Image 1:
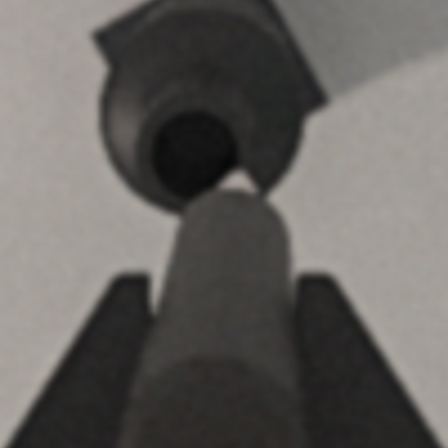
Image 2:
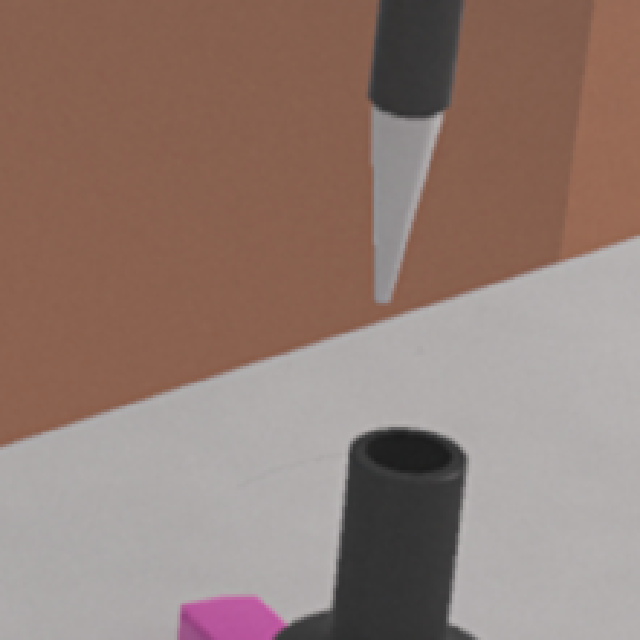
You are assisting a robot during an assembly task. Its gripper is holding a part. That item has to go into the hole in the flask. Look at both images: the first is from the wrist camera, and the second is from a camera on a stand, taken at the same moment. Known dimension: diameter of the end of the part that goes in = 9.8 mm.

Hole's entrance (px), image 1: (194, 155)
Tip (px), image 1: (238, 180)
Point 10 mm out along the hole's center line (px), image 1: (192, 169)
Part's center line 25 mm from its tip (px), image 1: (233, 233)
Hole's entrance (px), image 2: (408, 453)
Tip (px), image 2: (382, 299)
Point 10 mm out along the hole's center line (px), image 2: (415, 390)
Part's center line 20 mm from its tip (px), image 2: (399, 169)
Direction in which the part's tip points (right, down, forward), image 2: [-0.03, 0.88, 0.48]
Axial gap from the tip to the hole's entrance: 0.025 m
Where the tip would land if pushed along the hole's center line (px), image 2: (365, 455)
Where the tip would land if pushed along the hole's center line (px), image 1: (238, 142)
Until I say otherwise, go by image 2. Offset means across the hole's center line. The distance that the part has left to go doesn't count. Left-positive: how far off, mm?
6 mm
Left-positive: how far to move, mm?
-6 mm
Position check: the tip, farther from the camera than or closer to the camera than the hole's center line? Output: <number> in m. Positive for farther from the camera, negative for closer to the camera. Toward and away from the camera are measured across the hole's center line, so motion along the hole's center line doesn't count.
-0.002
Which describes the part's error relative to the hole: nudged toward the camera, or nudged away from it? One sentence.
It's nudged toward the camera.
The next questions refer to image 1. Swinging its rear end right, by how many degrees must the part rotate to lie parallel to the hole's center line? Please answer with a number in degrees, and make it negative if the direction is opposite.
+1
